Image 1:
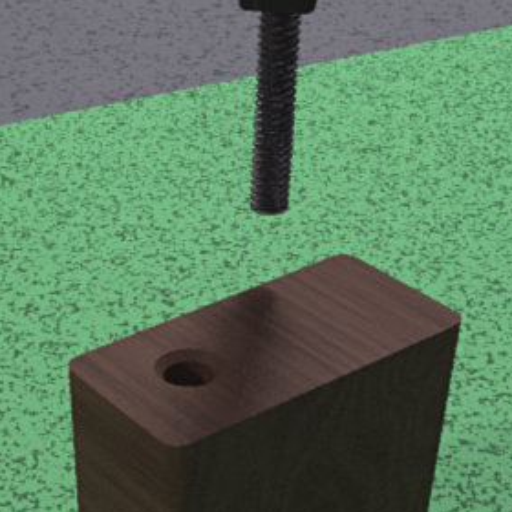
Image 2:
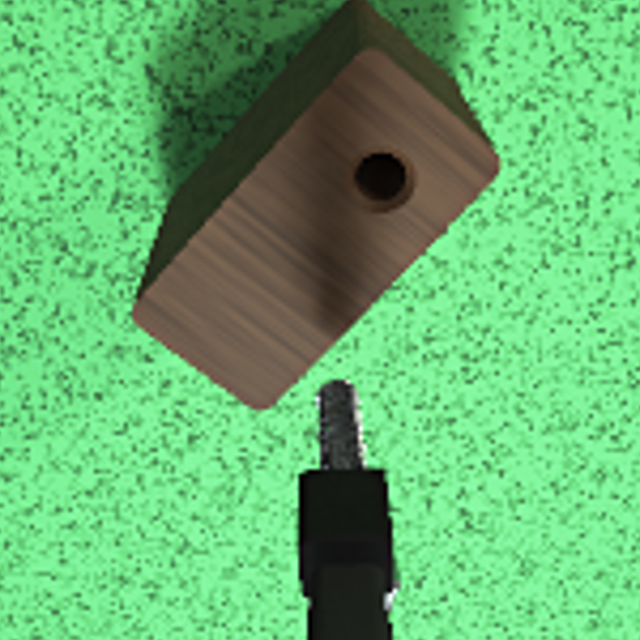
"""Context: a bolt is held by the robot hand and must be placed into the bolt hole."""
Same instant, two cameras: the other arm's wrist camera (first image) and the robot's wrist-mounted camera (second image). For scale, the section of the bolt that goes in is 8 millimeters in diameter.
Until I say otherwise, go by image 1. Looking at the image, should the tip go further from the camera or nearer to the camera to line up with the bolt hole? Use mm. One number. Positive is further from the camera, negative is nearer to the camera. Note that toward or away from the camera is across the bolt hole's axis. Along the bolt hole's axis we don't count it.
-34.8
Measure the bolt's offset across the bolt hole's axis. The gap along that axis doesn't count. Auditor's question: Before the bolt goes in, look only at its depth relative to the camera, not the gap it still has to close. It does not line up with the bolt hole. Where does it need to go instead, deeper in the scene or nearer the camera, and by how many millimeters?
Nearer the camera, 34.8 mm
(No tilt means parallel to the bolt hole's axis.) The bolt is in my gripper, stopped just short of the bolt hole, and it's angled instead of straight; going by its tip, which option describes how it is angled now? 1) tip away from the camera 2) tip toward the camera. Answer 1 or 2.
2
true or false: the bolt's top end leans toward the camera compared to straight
false
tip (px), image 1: (269, 209)
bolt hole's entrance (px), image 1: (188, 367)
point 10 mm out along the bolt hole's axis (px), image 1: (189, 319)
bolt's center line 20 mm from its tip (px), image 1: (275, 103)
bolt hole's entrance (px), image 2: (381, 180)
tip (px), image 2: (337, 395)
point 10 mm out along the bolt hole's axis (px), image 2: (385, 199)
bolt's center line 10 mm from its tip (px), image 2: (340, 429)
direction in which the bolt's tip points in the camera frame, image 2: [-0.08, -0.43, 0.90]
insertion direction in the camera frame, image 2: [-0.08, -0.33, 0.94]
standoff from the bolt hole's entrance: 14.4 mm
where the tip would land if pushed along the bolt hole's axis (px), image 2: (334, 357)
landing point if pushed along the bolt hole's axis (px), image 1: (265, 275)
